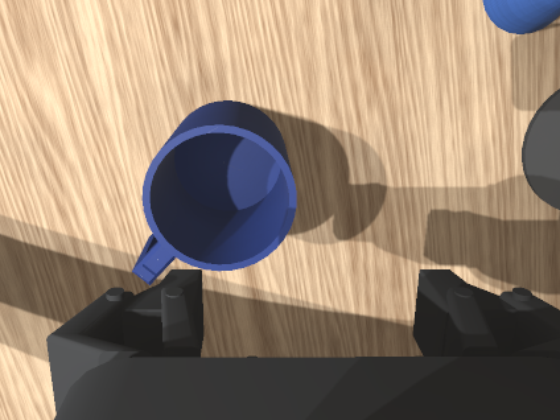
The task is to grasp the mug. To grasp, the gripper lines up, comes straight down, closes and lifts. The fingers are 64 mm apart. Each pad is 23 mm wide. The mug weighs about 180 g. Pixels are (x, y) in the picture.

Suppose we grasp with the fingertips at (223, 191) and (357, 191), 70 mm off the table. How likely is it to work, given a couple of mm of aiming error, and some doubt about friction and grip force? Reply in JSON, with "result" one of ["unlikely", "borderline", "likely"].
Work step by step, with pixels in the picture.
Way in: clear.
The fingers overlap it by 9 mm from their tips.
Width at the pads: 5 mm
Once gripped, the pads press on it about 10° from head-on.
Weight: about 180 g
Center of mass: (217, 182), 38 mm horizontally from the middle of where it's gripped
The pads can hold that.
Answer: {"result": "likely"}
